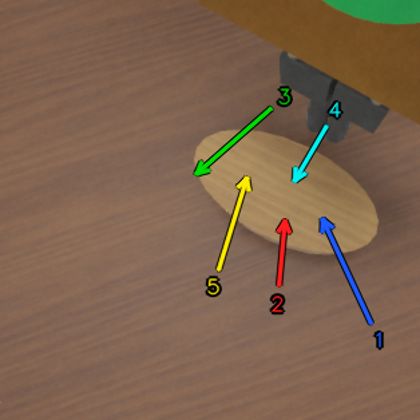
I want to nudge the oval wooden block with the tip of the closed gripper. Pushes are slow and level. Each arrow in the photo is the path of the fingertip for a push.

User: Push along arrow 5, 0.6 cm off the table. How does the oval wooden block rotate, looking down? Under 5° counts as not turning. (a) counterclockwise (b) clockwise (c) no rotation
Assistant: b
